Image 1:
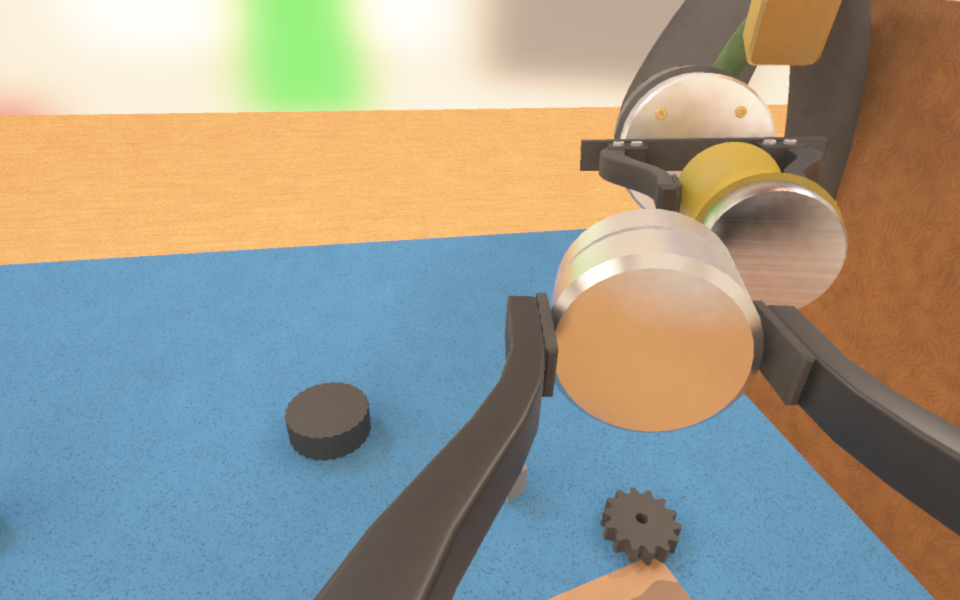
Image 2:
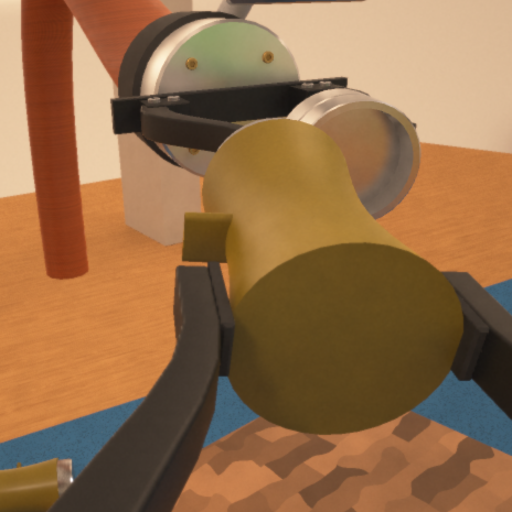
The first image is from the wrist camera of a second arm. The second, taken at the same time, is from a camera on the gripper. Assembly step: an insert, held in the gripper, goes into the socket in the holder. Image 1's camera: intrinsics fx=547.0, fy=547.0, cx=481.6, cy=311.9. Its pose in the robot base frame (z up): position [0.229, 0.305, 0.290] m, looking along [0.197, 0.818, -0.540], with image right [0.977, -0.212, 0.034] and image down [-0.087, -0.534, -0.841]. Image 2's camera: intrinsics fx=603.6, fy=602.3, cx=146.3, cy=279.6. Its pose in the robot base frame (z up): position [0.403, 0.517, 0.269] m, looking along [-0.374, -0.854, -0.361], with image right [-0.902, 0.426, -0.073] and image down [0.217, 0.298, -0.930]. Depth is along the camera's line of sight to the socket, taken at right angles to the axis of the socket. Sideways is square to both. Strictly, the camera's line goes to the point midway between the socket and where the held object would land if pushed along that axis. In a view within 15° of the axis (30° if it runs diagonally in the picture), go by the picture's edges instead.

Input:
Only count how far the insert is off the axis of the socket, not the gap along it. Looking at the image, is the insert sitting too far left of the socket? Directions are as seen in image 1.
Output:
No
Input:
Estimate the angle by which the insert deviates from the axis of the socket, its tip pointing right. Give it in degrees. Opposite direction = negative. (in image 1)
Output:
0
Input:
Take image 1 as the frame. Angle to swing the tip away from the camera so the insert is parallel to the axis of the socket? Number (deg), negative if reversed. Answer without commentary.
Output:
6
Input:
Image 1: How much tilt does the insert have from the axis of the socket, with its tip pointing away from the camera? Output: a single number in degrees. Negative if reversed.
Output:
-6
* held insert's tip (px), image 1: (770, 255)
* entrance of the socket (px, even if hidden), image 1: (642, 292)
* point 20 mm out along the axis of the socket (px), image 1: (638, 254)
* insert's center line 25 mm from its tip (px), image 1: (750, 227)
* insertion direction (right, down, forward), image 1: [-0.21, 0.47, -0.86]
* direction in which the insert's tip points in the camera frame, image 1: [-0.26, 0.39, -0.89]
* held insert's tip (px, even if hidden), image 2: (269, 178)
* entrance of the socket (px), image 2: (356, 165)
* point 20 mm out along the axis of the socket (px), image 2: (383, 185)
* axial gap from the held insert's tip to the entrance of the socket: 19.3 mm
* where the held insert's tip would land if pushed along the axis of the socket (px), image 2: (254, 159)
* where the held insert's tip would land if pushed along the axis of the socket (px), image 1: (795, 294)
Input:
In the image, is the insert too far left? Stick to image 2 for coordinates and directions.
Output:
Yes
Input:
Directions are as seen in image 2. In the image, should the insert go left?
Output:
No
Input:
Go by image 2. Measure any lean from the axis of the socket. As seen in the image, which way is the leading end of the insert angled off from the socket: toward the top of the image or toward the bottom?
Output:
top
